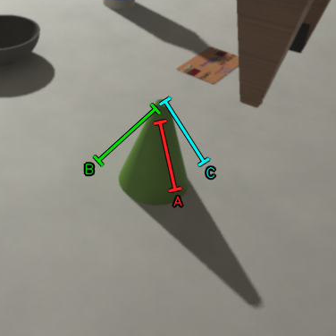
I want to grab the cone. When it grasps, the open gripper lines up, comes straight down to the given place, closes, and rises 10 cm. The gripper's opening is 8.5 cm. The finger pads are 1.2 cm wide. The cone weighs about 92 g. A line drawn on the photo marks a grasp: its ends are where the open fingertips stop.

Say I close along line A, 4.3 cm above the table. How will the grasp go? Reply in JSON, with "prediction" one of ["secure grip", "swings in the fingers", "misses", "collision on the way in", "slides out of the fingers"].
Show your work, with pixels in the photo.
Open fingertips: (160, 122) and (175, 189)
Way in: clear.
The fingers overlap it by 4.0 cm from their tips.
Width at the pads: 3.4 cm
Once gripped, the pads press on it about 15° from head-on.
Weight: about 92 g
Center of mass: (155, 159), 0.6 cm horizontally from the middle of where it's gripped
The pads can hold that.
Answer: {"prediction": "secure grip"}
